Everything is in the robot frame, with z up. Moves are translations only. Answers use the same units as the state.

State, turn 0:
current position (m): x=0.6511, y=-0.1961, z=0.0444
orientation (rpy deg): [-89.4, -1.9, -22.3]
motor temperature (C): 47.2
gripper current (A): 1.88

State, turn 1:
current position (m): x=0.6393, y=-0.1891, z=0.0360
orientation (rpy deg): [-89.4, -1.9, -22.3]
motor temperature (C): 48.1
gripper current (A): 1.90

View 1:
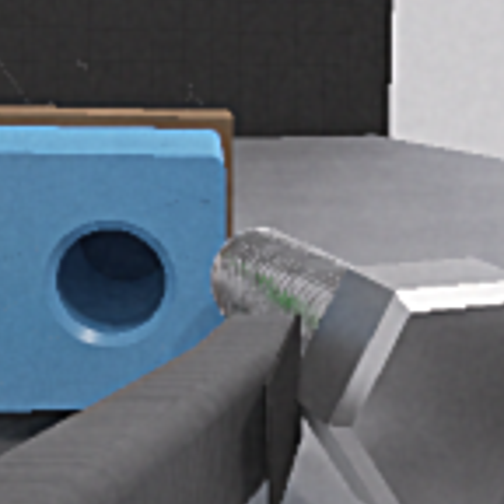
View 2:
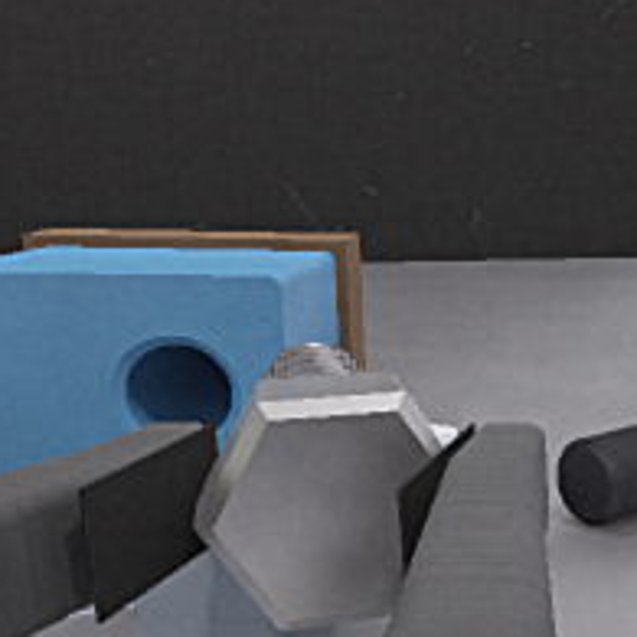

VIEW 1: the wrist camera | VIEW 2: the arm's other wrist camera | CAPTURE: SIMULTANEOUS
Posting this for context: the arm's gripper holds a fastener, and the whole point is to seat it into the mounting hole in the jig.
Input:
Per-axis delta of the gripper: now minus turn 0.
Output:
x=-0.0118, y=0.0070, z=-0.0084
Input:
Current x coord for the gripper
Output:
0.6393 m
